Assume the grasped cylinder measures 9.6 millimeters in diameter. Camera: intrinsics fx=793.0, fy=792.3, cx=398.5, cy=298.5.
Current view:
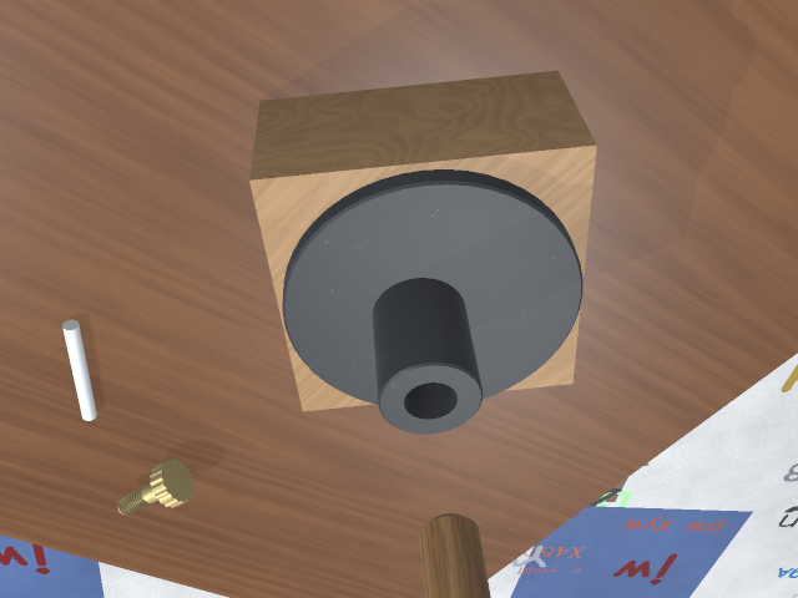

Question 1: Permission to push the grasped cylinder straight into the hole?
Not yet. Tilt the grasped cylinder's back end 2 deg farther from the camera, pivoting on its tip. Then guide it straight in.
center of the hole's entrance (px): (430,401)
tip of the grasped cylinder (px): (448,525)
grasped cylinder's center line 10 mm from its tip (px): (456,581)
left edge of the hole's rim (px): (404,404)
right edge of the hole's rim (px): (457,397)
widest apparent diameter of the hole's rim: 54 px
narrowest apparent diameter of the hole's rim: 36 px
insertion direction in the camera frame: [-0.07, -0.65, 0.76]
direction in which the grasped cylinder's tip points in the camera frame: [-0.07, -0.62, 0.78]
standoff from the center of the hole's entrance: 27.0 mm
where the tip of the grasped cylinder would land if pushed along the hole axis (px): (431,400)
